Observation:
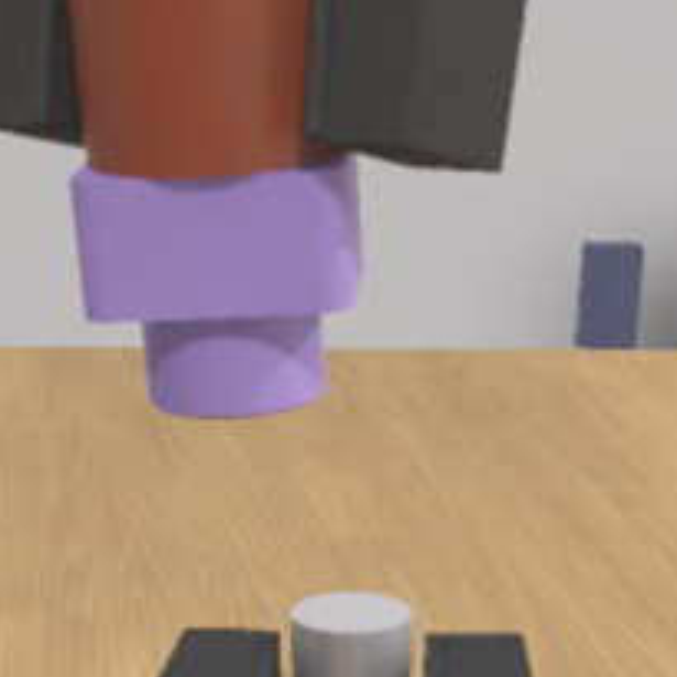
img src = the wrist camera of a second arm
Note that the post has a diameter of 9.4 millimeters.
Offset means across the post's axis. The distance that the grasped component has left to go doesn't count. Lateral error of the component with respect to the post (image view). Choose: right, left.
Left

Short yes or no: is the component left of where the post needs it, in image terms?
Yes

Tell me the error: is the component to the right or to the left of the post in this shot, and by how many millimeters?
To the left, 9 millimeters

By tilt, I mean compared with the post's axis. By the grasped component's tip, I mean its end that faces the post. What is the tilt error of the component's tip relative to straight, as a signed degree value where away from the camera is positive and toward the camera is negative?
+2°

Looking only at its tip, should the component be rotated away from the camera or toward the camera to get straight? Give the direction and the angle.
Toward the camera, 2°

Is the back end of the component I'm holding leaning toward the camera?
Yes.

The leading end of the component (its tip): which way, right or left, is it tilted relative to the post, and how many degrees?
Right, 3°

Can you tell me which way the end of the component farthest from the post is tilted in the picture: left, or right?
Left

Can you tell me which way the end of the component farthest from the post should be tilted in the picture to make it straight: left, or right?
Right

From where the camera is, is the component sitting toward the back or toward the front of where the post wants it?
back

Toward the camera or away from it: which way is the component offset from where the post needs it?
Away

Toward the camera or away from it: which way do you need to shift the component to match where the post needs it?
Toward
